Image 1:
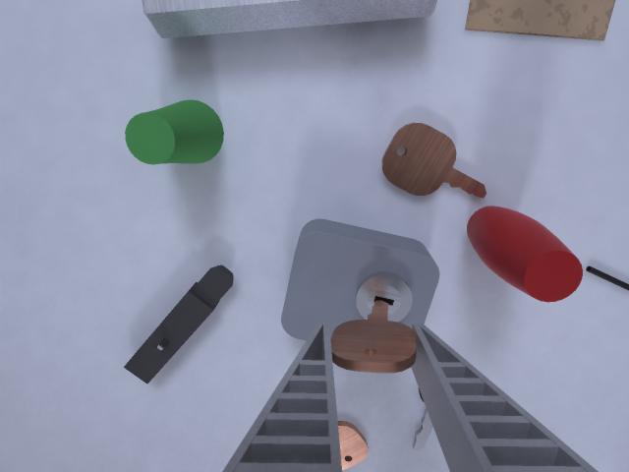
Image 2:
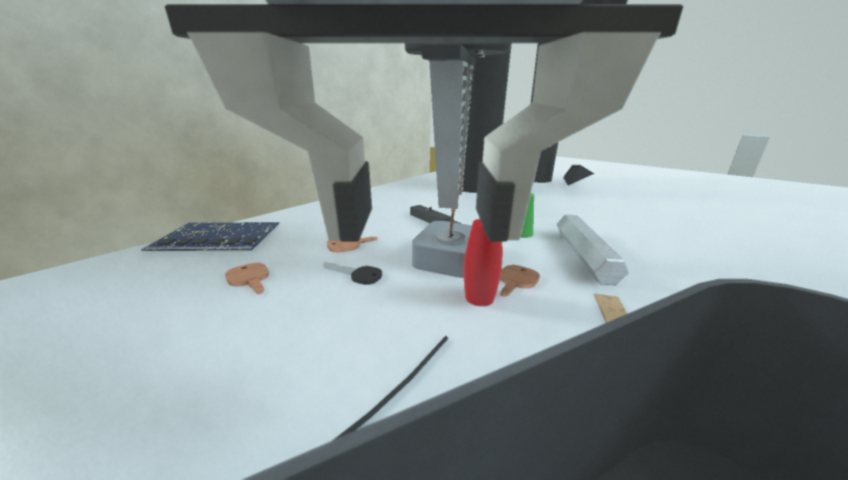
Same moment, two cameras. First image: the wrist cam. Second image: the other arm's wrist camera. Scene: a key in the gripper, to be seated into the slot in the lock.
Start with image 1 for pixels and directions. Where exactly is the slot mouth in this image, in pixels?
(384, 300)

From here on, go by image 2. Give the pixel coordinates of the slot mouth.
(451, 235)

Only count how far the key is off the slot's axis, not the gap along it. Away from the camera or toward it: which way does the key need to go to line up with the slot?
toward

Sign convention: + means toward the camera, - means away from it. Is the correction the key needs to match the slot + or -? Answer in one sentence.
The correction is +.

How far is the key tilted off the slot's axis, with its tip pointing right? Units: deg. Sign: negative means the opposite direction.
-3

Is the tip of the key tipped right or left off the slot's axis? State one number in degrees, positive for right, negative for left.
-3

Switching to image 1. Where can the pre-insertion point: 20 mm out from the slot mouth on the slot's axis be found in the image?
(390, 327)

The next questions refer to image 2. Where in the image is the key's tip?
(450, 233)

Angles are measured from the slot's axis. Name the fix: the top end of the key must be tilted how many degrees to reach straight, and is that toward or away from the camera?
9 degrees toward the camera

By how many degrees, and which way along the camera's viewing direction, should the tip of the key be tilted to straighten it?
9° away from the camera

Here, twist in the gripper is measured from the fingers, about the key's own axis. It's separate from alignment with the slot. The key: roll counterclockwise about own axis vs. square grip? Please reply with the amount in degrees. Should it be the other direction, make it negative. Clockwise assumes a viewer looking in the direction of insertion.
5

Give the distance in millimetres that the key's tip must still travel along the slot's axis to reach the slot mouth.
0.9 mm

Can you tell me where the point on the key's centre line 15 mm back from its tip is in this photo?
(452, 214)

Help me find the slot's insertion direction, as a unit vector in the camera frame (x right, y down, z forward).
[-0.02, 0.92, 0.39]

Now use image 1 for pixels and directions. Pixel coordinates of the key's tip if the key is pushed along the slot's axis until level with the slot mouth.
(379, 302)

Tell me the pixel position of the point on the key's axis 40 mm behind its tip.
(370, 358)

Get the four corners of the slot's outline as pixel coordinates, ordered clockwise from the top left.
(375, 295), (394, 299), (392, 305), (373, 301)

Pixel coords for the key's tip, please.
(379, 303)

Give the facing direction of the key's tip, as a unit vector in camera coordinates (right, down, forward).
[0.22, -0.25, 0.94]

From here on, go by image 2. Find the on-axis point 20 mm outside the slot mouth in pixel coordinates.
(452, 210)

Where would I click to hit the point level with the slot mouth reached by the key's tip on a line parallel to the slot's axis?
(450, 234)

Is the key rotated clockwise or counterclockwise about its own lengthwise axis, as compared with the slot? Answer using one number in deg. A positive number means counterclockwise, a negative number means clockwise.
16

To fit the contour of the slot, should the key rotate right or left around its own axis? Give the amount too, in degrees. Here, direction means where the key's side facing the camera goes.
Left, 16°
